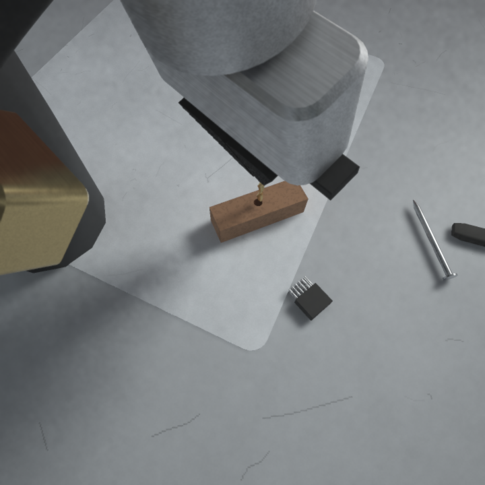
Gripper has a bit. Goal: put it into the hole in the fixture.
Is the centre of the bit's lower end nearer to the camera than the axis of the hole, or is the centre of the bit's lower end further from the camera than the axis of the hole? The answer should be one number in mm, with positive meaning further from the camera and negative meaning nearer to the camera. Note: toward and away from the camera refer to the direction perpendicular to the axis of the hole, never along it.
0
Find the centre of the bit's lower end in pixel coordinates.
(259, 198)
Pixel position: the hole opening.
(258, 202)
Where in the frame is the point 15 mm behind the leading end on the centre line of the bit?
(261, 184)
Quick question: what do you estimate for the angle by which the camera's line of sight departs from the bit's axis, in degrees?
33°
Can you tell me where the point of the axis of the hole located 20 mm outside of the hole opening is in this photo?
(260, 183)
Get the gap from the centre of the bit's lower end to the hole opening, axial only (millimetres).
4 mm
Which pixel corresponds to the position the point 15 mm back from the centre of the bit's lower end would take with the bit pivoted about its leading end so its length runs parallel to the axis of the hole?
(261, 184)
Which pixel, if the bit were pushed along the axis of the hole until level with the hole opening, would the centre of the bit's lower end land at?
(258, 202)
